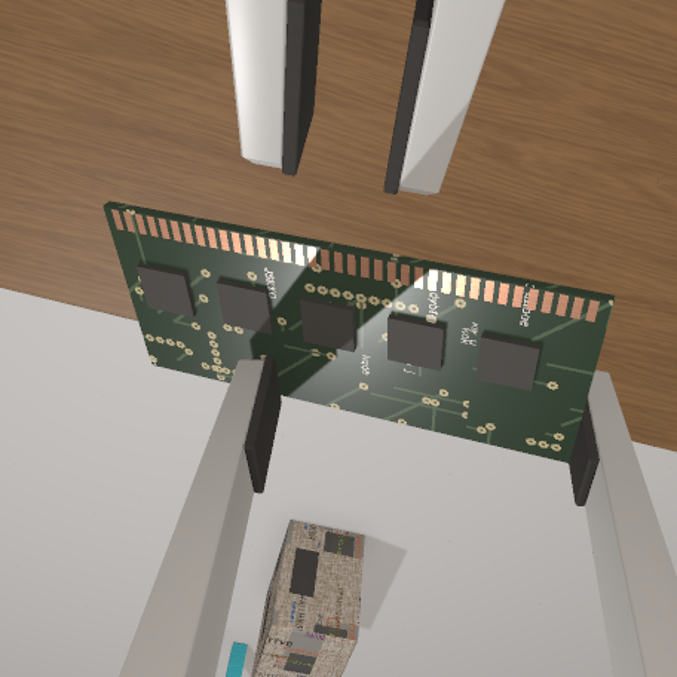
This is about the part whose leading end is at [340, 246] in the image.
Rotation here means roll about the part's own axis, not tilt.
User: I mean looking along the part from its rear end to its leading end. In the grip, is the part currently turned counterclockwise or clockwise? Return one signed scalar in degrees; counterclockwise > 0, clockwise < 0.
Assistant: 14.4
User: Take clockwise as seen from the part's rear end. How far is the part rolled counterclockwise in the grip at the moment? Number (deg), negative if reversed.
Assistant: 14.4
